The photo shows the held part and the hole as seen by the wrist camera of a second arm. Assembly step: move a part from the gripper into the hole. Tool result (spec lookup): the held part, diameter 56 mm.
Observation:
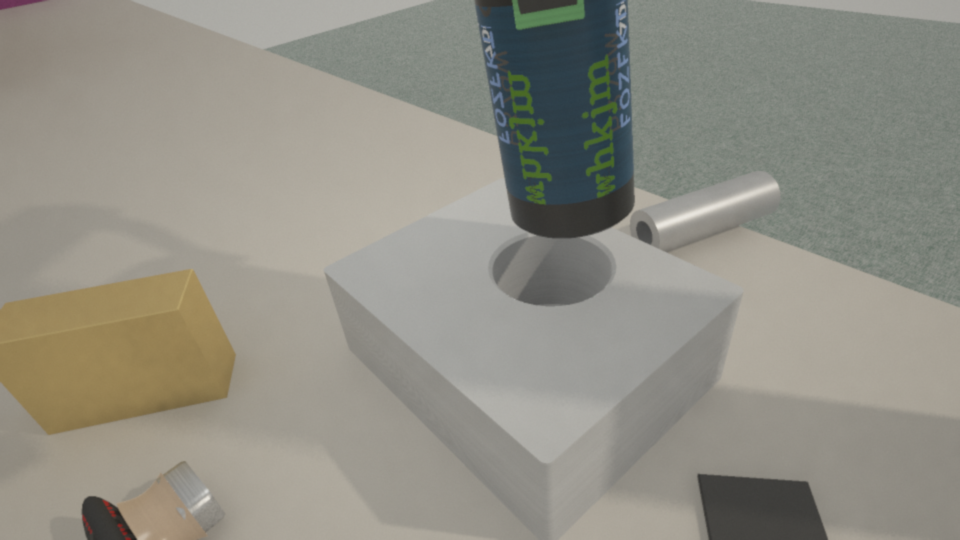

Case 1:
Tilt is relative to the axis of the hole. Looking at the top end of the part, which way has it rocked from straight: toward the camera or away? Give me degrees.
Away from the camera, 4.0°

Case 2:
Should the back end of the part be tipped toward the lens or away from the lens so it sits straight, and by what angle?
Toward the lens, 4.0°

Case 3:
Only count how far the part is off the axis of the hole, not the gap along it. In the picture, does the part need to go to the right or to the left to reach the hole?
It needs to go to the left.

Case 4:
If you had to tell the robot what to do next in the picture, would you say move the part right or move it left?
I'd say move it left.

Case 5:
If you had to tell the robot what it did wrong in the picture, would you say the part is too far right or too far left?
I'd say it's too far right.

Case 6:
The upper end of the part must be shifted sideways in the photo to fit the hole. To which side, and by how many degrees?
Right, 5.9°

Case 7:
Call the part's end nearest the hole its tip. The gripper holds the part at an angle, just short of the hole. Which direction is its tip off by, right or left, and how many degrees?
Right, 5.9 degrees

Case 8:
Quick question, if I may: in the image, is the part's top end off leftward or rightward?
It is off 5.9° leftward.
